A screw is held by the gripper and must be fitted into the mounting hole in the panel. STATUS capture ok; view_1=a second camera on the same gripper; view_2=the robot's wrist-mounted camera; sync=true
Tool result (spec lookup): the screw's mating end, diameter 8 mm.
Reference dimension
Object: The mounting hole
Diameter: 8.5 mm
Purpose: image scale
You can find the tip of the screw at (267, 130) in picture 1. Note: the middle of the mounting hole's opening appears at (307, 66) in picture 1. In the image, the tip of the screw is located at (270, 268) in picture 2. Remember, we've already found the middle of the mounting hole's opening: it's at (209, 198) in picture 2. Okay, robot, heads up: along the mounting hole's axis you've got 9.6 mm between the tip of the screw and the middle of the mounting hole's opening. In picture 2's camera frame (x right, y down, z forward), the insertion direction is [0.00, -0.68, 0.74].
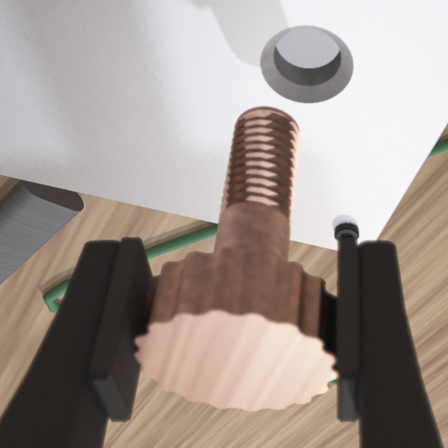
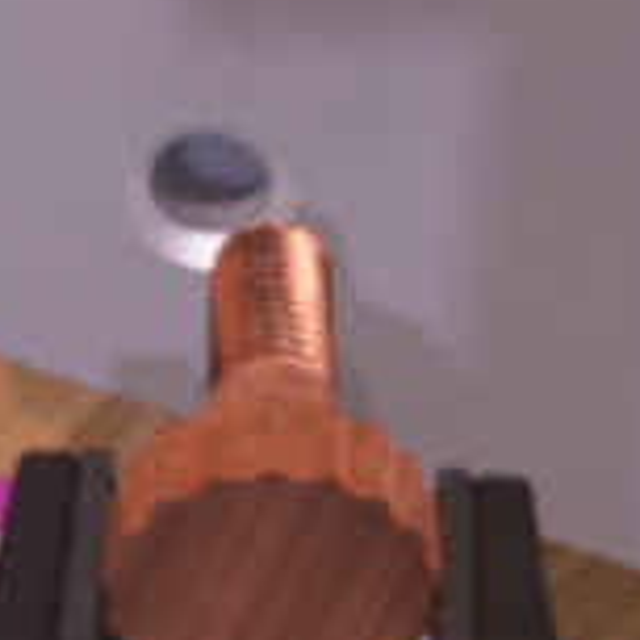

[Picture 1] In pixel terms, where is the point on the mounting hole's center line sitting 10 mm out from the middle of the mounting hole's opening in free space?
(304, 121)
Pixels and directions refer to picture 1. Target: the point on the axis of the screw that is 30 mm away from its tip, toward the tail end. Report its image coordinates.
(238, 348)
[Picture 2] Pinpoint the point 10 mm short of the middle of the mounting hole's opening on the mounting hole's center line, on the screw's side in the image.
(200, 287)
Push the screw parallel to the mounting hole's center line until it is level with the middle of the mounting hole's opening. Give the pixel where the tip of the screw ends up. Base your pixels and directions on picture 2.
(275, 183)
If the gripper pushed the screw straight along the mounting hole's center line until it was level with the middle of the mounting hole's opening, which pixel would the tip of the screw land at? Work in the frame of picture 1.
(272, 77)
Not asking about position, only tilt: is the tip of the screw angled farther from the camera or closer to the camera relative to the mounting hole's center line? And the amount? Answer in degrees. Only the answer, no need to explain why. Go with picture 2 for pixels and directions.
farther, 1 deg
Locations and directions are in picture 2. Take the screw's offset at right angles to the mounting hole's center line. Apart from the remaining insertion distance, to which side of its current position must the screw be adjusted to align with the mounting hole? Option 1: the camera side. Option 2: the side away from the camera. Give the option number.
2
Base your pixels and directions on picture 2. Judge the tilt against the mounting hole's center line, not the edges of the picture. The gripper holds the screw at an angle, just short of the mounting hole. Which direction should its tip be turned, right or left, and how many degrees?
Right, 2 degrees
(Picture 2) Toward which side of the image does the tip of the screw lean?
Left
